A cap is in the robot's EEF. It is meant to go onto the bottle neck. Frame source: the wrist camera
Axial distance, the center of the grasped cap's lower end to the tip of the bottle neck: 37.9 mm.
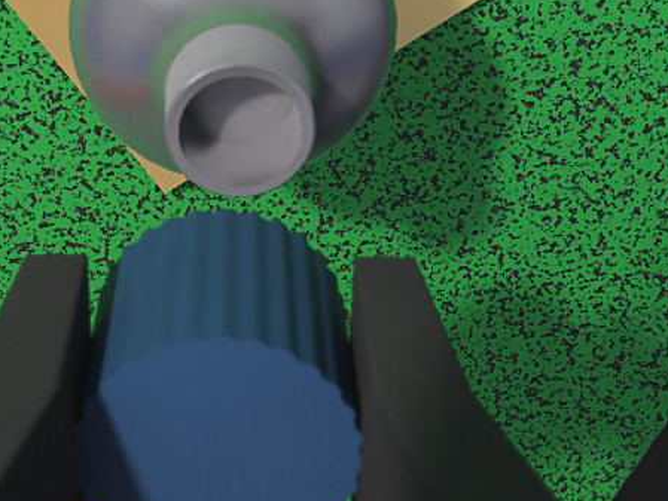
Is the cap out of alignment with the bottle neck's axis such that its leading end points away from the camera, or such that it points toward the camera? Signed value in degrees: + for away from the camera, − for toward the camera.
2

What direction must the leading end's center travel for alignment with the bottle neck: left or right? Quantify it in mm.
Right, 3 mm

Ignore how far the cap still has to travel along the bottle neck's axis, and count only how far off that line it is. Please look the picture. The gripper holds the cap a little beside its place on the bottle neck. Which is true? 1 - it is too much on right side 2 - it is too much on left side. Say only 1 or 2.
2

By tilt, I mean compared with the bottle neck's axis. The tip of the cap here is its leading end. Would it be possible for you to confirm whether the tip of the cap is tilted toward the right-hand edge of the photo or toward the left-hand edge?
It is tilted toward the right-hand edge.

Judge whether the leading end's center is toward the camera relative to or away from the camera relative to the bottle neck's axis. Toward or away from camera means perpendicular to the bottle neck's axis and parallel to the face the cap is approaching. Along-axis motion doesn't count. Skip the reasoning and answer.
Away

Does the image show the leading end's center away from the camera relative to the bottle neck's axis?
Yes

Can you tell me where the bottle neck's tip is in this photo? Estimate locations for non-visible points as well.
(240, 132)

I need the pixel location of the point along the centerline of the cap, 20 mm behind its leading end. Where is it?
(218, 437)

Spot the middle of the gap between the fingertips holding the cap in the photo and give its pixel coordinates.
(220, 353)

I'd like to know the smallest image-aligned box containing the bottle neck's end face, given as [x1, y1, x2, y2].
[164, 63, 315, 198]

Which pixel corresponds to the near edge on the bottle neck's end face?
(237, 63)

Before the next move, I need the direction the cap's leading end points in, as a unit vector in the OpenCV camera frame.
[-0.01, -0.43, 0.90]

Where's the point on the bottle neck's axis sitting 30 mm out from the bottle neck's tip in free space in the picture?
(249, 255)

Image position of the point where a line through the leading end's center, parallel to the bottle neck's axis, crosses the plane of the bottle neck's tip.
(216, 151)

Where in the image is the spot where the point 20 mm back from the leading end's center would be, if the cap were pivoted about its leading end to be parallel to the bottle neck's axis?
(225, 444)
